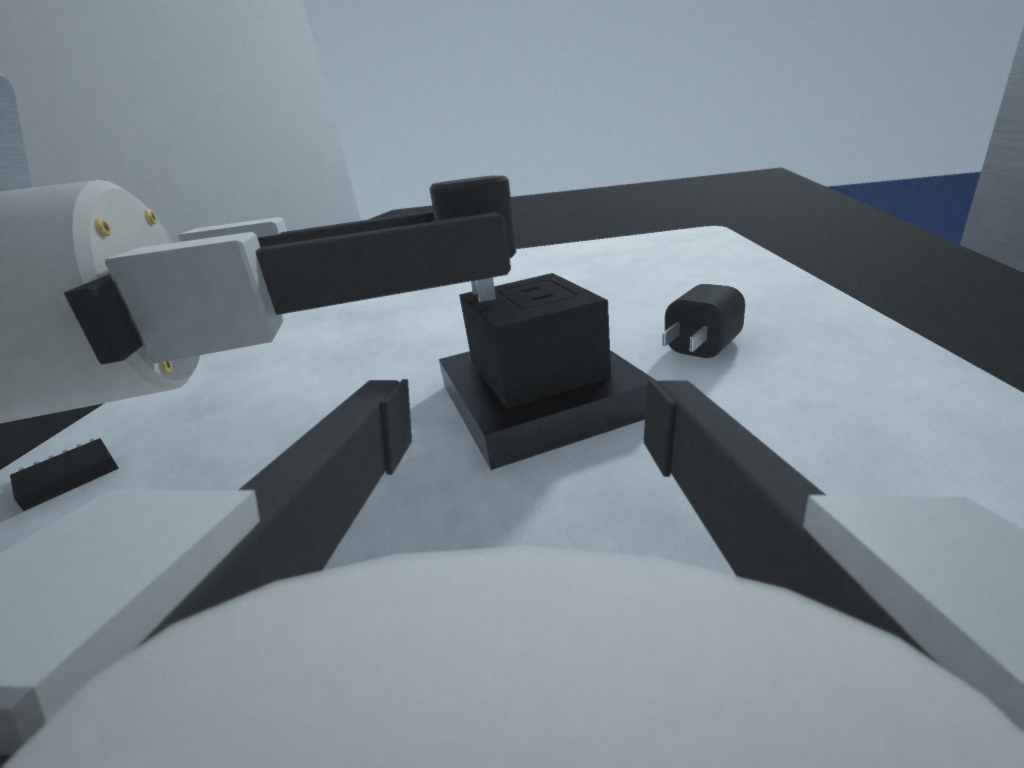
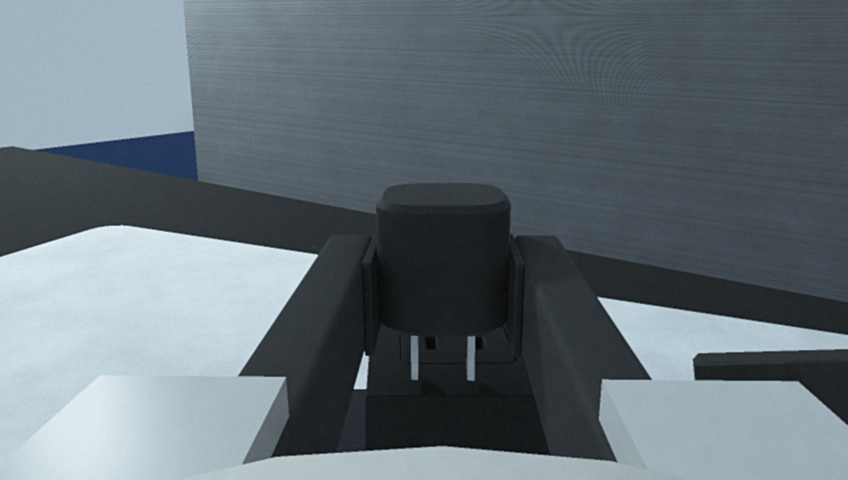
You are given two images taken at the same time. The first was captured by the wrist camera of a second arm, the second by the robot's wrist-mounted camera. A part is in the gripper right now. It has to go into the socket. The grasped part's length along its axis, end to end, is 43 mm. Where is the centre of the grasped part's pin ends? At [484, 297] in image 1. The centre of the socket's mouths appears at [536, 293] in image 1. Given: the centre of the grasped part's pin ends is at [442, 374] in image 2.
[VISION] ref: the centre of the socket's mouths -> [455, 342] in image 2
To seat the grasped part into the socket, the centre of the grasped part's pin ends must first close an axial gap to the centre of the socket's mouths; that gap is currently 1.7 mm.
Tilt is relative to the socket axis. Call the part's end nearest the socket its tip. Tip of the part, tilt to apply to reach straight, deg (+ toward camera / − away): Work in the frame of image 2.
-1.5°

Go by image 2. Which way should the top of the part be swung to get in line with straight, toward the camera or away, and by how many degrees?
Toward the camera, 1.5°

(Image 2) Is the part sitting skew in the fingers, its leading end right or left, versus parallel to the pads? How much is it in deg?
0.0°

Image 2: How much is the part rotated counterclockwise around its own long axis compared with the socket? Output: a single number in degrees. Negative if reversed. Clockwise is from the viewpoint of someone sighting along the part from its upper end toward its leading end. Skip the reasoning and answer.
-4.5

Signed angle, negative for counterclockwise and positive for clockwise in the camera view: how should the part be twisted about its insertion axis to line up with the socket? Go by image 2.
-4.5°

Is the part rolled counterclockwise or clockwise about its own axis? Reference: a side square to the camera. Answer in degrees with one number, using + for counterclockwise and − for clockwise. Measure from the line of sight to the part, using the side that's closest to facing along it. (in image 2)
0.0

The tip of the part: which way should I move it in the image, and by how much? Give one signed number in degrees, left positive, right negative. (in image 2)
1.9°

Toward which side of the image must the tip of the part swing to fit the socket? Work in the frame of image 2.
Left

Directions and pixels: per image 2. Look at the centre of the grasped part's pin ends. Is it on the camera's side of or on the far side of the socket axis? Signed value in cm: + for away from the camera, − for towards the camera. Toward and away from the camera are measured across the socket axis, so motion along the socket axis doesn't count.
-2.04

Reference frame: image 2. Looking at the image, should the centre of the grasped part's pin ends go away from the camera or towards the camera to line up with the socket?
away

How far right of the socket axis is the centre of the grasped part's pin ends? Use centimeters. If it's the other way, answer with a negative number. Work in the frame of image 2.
-0.27

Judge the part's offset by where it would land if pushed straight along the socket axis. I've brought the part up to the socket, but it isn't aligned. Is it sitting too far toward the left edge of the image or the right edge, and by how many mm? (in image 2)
The left edge, 2.7 mm
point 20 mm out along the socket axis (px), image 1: [530, 241]
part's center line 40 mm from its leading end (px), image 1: [468, 187]
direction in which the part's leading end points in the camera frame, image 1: [0.11, 0.90, 0.43]
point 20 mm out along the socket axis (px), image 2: [458, 270]
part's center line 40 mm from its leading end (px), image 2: [443, 205]
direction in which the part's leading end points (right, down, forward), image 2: [0.01, 0.96, 0.27]
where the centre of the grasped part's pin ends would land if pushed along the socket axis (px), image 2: [442, 381]
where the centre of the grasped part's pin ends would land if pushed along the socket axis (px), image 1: [484, 301]

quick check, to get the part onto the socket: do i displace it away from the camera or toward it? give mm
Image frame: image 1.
away from the camera, 1.3 mm

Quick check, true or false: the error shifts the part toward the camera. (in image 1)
True

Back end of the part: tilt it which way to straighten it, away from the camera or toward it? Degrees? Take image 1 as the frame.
Toward the camera, 2.2°

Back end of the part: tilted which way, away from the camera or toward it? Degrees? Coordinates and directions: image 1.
Away from the camera, 2.2°
